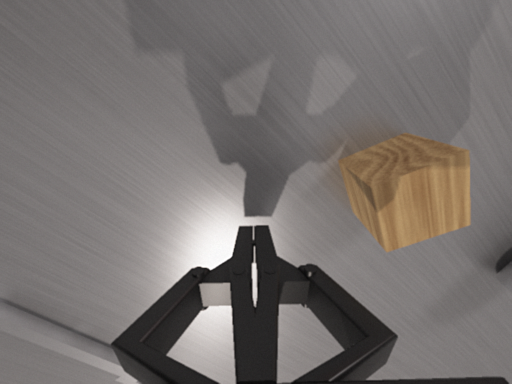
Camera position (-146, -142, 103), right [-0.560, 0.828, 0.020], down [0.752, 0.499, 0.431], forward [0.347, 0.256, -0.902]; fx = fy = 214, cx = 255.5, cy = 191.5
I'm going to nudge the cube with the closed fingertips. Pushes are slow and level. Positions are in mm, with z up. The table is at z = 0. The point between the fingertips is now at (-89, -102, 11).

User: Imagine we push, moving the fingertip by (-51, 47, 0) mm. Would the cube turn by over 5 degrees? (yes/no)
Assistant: yes

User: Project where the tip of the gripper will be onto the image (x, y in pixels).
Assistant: (387, 207)

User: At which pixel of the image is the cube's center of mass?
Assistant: (396, 188)
